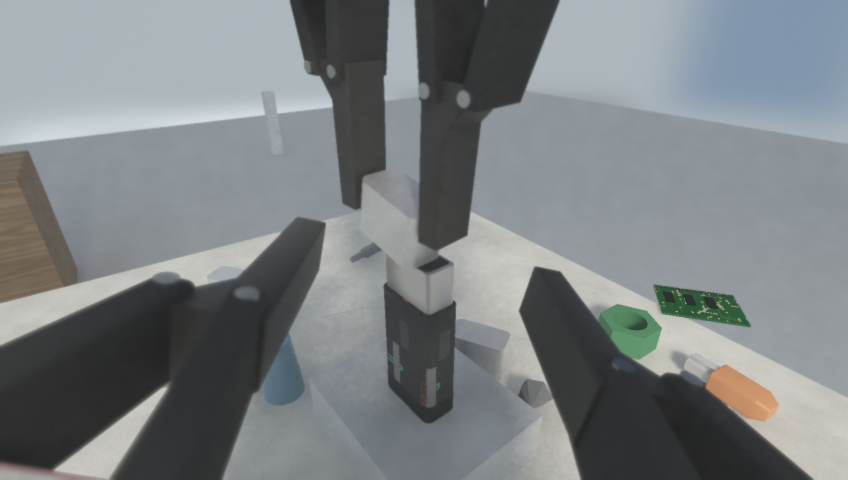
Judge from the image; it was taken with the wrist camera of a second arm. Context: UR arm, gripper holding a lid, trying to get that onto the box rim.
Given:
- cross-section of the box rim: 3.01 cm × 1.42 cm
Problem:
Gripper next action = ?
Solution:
Tilt the lid's back end 7° left and 10° farther from the camera, pivoting on its lower end. Turn it 2° clockwise, as seen from its back end. Shift the lid 8.1 mm right and 5.2 mm closer to the camera. Then slide it straight on.

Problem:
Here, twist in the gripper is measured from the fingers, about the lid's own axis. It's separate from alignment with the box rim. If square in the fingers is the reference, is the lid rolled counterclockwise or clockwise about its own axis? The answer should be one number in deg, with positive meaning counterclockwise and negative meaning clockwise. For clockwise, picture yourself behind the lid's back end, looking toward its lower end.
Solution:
-4
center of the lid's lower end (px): [398, 241]
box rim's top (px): [418, 255]
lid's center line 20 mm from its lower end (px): [403, 200]
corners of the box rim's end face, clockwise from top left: [383, 246], [410, 237], [456, 264], [428, 276]
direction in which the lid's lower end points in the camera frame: [-0.13, 0.79, 0.60]
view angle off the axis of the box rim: 61°
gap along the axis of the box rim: 4.0 mm
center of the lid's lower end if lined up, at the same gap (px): [418, 246]
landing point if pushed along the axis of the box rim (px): [398, 249]
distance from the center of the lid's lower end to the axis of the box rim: 9.6 mm
